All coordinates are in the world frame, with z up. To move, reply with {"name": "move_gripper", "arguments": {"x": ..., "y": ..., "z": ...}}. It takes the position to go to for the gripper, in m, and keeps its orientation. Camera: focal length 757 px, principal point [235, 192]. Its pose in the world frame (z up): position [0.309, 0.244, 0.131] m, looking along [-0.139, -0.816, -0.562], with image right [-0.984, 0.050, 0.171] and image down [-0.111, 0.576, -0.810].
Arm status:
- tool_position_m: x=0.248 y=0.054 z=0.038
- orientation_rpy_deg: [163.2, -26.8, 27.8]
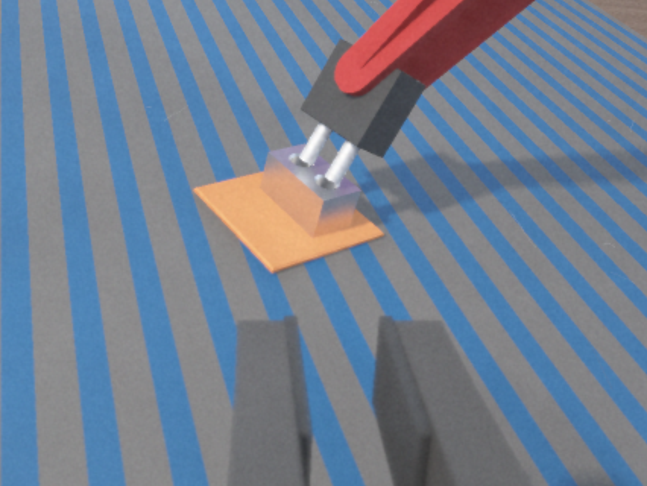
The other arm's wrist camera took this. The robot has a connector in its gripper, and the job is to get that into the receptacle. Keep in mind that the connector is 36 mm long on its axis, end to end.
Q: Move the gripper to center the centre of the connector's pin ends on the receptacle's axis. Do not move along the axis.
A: {"name": "move_gripper", "arguments": {"x": 0.249, "y": 0.052, "z": 0.038}}
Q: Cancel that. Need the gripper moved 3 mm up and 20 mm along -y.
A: {"name": "move_gripper", "arguments": {"x": 0.248, "y": 0.034, "z": 0.041}}
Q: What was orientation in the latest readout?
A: [163.2, -26.8, 27.8]
